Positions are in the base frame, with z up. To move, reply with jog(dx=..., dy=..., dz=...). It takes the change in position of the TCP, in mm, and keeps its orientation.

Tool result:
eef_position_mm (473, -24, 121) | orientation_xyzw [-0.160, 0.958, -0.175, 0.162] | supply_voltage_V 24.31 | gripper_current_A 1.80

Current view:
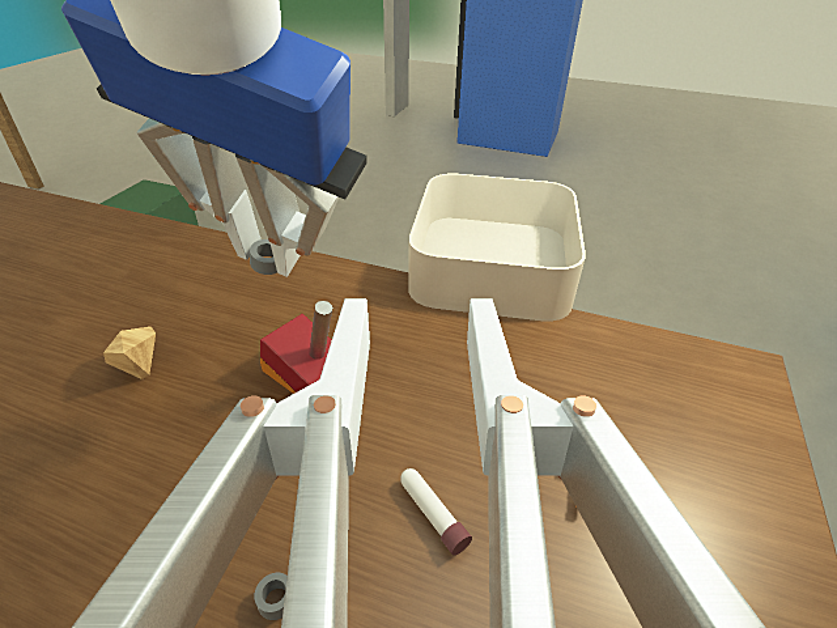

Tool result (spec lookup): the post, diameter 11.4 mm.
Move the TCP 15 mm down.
jog(dx=0, dy=0, dz=-15)
